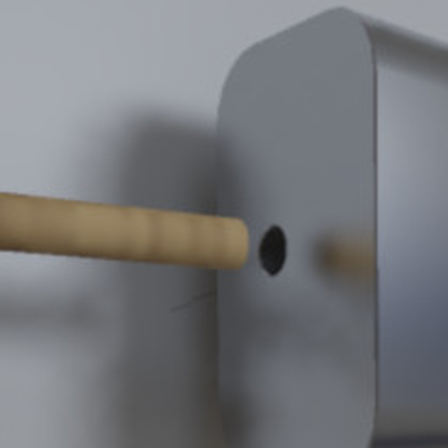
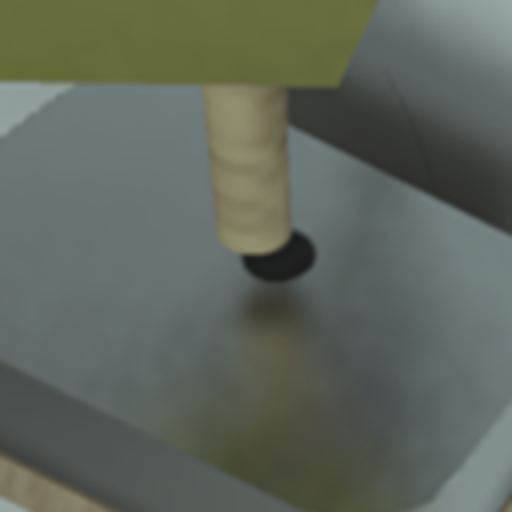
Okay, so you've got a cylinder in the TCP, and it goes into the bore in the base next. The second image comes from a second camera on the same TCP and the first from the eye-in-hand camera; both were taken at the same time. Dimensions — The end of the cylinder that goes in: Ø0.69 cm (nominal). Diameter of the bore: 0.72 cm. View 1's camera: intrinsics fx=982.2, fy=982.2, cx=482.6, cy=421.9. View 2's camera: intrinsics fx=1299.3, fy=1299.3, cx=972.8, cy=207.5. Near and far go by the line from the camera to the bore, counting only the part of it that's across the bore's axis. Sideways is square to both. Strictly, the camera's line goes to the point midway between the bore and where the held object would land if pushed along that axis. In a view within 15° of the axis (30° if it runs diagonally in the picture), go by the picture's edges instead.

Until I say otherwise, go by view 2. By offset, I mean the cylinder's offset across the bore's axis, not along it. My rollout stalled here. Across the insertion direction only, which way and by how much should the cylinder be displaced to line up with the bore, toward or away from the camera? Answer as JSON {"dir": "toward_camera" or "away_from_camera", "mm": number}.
{"dir": "away_from_camera", "mm": 1.7}
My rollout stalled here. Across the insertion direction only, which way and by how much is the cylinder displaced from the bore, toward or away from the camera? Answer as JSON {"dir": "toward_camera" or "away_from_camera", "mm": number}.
{"dir": "toward_camera", "mm": 1.7}
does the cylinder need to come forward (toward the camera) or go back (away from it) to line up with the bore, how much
back, 1.7 mm
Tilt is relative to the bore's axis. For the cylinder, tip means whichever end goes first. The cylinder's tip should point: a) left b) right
b
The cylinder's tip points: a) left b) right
a
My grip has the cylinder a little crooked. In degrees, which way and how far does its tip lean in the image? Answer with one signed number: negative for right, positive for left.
3°
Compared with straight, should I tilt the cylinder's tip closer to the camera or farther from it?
Farther from the camera.
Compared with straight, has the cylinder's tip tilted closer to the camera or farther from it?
Closer to the camera.
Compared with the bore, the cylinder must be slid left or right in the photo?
Right
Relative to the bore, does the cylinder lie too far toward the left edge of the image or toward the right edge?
It lies too far toward the left edge.
